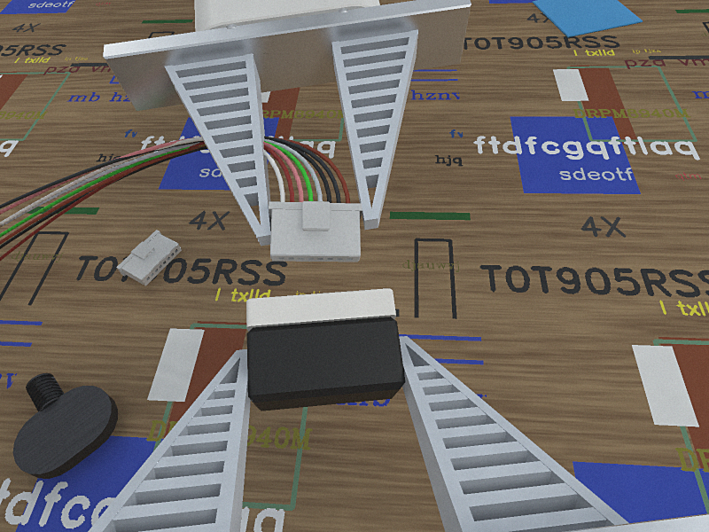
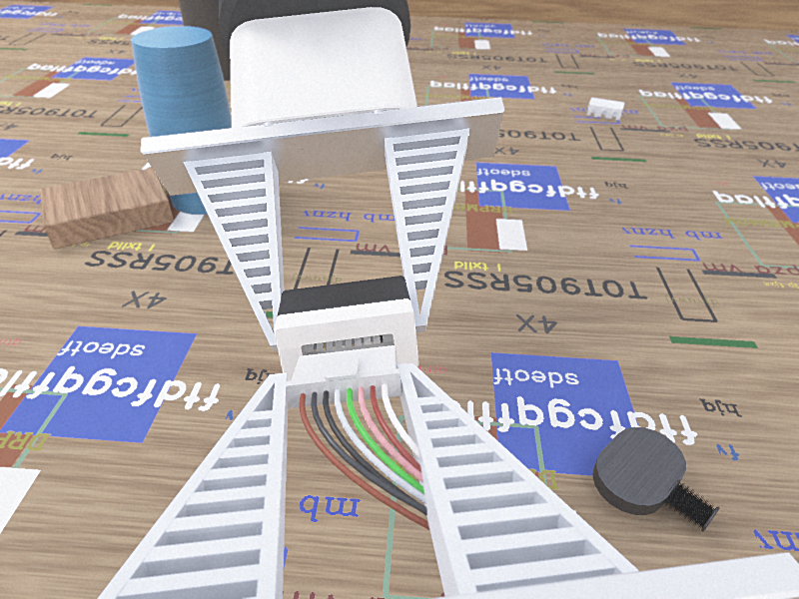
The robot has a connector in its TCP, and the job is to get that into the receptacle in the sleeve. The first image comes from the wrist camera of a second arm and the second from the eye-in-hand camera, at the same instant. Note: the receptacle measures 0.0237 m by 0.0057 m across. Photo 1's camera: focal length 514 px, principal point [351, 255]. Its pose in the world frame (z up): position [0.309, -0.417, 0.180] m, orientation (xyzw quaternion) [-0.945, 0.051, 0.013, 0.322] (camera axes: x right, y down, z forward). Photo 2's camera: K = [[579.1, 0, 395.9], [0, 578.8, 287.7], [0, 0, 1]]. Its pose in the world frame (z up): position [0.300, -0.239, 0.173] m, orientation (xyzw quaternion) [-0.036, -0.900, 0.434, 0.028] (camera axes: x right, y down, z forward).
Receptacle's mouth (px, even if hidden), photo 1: [320, 304]
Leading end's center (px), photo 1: [315, 258]
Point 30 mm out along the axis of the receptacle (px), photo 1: [312, 202]
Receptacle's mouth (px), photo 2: [348, 348]
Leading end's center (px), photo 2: [348, 359]
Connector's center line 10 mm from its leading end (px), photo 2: [345, 380]
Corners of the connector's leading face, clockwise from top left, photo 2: [298, 355], [395, 344], [398, 363], [302, 374]
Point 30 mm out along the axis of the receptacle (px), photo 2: [350, 421]
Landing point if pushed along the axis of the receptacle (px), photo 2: [347, 336]
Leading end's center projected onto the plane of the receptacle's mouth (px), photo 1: [318, 300]
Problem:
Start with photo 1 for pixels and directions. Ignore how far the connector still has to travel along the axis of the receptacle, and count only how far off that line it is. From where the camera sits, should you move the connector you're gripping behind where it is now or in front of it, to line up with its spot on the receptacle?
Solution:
Behind
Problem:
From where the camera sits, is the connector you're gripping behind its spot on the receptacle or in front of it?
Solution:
In front
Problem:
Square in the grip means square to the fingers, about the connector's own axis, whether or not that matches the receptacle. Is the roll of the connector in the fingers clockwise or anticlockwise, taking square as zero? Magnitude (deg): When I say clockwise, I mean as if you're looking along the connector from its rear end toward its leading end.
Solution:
6° anticlockwise
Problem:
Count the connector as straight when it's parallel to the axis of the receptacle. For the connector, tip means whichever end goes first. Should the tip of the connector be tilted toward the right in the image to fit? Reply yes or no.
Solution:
yes
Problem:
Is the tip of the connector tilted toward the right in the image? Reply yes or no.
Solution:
no
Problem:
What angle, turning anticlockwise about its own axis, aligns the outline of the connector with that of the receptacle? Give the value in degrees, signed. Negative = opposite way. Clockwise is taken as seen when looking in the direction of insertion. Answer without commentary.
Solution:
-1
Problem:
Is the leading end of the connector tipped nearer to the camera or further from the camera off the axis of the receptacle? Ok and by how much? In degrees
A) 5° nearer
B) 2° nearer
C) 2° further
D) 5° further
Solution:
D
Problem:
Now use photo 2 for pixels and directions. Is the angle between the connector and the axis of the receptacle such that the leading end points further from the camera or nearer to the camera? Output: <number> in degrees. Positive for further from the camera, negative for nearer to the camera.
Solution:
4
